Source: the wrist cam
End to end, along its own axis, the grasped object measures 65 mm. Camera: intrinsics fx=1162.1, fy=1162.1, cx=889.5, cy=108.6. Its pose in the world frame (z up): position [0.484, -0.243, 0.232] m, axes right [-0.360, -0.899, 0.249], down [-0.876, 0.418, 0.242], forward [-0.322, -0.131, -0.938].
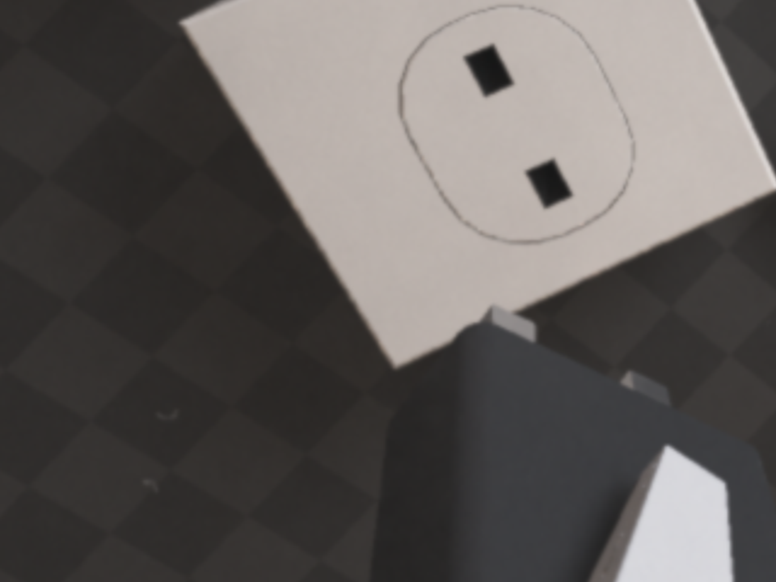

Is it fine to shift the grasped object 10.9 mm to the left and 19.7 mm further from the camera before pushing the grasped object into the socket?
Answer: No. That move goes the wrong way. Tilt the grasped object's tail end 4.6 degrees to the left and 8.3 degrees nearer to the camera, pivoting on its leading end. Roll it 29.9 degrees clockwise, as seen from its tail end. Move the grasped object 10.9 mm to the left and 19.7 mm nearer to the camera. Then push it straight in.
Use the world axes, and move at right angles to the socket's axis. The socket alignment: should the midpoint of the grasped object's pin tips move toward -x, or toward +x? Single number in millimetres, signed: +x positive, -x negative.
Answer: 22.5
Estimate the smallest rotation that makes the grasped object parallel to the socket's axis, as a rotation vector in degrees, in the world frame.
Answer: [0, 9, 0]
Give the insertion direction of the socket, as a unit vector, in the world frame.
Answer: [0.00, 0.00, -1.00]
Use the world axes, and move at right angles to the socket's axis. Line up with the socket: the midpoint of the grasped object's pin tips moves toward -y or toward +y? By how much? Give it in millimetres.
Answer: -y, 0.6 mm
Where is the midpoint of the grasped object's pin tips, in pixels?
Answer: x=574, y=356
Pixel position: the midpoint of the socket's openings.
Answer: x=519, y=128
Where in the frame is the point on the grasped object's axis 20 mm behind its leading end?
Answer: x=585, y=448
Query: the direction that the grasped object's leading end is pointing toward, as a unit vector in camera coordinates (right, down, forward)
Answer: [-0.30, -0.38, 0.87]
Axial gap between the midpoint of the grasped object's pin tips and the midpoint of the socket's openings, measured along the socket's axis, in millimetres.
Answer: 45.7 mm
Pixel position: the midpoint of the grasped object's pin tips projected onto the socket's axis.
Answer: x=502, y=217
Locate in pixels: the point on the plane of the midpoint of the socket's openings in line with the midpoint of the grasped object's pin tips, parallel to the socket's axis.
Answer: x=575, y=241
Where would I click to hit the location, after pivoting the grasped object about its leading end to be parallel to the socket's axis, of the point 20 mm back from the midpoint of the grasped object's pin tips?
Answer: x=573, y=428
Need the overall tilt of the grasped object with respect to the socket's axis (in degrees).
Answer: 9.4 degrees
